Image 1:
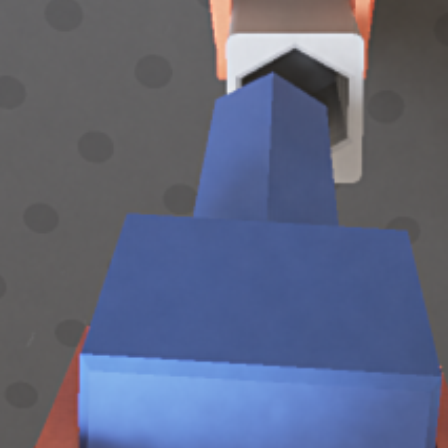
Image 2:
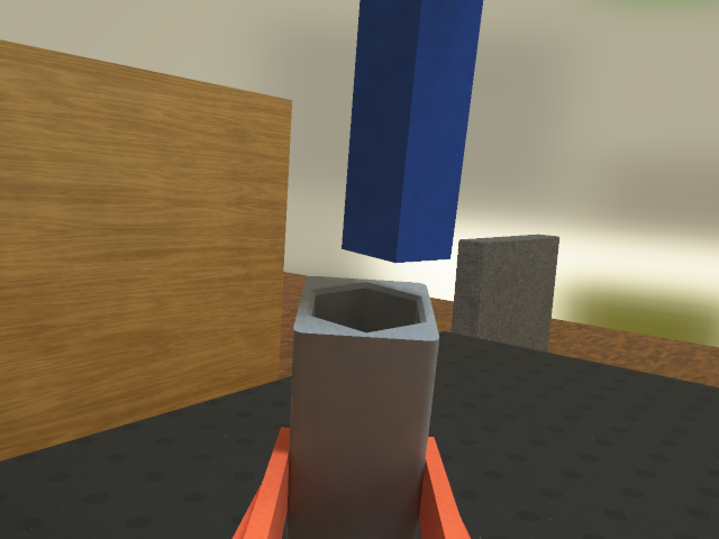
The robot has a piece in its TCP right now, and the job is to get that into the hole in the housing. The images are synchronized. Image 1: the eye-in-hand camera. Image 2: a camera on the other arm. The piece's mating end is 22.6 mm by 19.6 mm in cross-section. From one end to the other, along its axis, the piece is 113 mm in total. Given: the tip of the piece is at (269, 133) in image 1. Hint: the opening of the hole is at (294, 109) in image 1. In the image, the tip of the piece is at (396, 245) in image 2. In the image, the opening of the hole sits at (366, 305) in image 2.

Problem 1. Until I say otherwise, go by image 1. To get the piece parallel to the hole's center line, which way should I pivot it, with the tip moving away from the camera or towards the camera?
Away
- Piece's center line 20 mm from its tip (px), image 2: (407, 137)
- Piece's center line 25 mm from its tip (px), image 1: (266, 183)
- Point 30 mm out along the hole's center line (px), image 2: (377, 147)
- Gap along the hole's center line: 11.8 mm
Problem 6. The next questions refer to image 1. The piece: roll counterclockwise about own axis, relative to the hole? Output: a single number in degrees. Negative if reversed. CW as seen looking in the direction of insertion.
-3
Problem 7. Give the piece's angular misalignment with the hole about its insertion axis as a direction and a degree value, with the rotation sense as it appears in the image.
clockwise 3 deg
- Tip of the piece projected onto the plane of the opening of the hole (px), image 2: (391, 304)
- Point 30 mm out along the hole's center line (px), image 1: (298, 158)
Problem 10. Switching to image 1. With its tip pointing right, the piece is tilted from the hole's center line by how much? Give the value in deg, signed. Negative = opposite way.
1
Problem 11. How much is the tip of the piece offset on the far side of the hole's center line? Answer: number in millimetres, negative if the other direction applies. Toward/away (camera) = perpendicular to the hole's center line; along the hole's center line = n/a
0.9
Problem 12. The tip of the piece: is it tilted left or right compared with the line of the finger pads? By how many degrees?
1° right
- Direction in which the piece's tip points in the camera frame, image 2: [-0.08, 0.95, 0.30]
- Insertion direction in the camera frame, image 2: [-0.06, 0.94, 0.33]
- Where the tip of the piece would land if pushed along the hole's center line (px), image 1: (269, 115)
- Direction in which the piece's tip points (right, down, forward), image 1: [0.02, -0.24, 0.97]
